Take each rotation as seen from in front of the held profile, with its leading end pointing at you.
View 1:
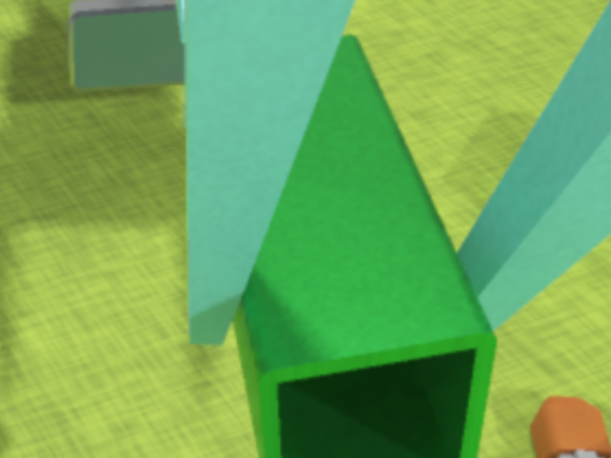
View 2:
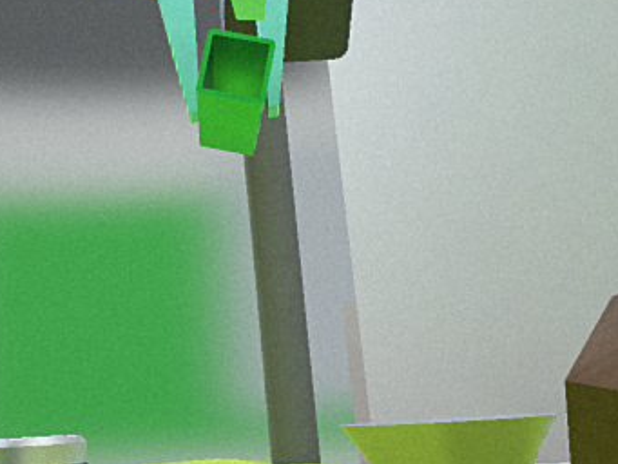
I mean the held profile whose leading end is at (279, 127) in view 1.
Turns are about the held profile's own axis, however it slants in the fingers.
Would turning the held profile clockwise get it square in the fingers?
No
